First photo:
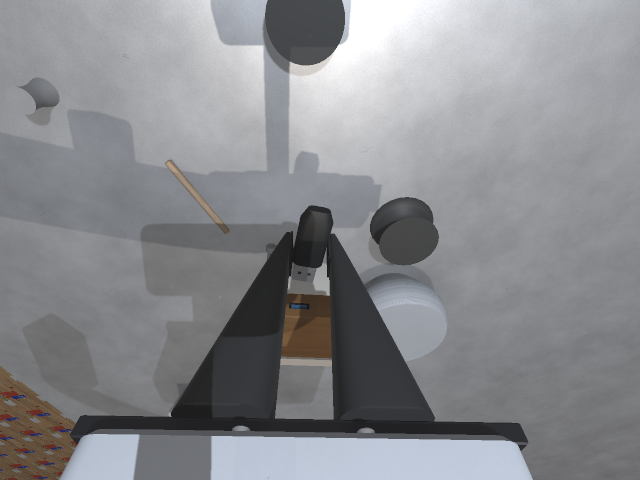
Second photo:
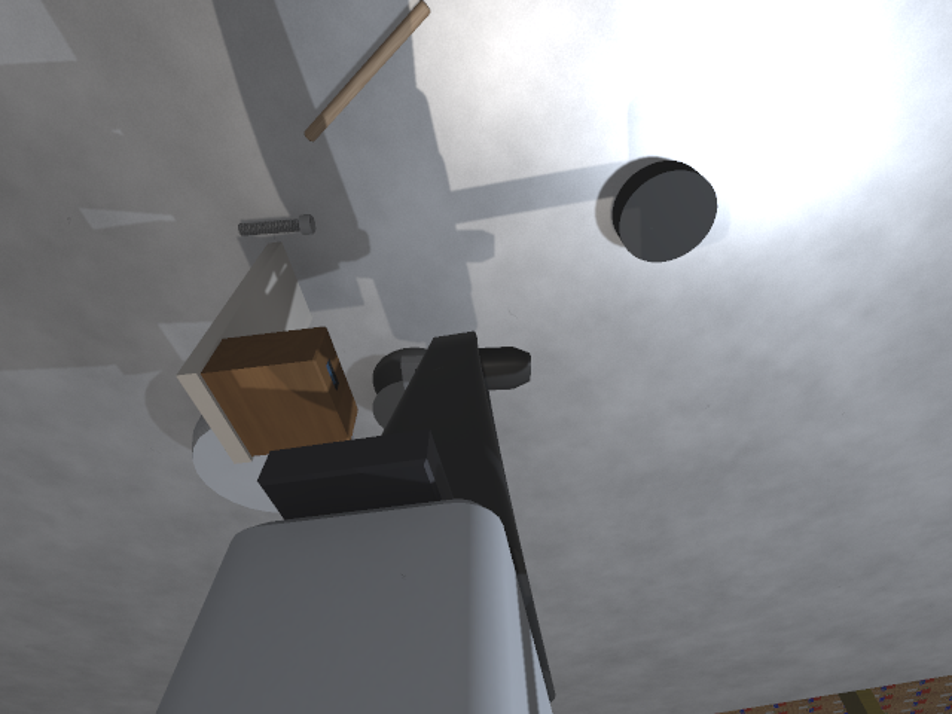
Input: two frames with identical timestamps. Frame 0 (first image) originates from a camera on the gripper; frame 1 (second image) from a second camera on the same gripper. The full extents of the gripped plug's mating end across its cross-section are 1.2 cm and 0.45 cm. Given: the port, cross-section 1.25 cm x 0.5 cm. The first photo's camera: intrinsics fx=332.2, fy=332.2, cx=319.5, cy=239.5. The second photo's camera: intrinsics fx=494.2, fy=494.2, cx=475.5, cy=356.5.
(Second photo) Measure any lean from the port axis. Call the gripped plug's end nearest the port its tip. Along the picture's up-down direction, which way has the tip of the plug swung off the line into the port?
Upward

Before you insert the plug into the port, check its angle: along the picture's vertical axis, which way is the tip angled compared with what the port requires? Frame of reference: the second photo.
Up

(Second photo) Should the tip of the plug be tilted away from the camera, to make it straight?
Yes

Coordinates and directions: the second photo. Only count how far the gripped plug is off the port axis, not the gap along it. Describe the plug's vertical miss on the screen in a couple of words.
Too far down

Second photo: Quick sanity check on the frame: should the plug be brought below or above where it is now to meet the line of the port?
Above

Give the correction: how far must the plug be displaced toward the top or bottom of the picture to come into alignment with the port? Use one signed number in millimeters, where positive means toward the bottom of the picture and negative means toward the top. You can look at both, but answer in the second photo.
-2.4 mm

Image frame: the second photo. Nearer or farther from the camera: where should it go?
farther

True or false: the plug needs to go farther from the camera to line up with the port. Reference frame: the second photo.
True

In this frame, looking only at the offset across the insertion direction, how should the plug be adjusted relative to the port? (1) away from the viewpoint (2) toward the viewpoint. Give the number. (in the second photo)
1
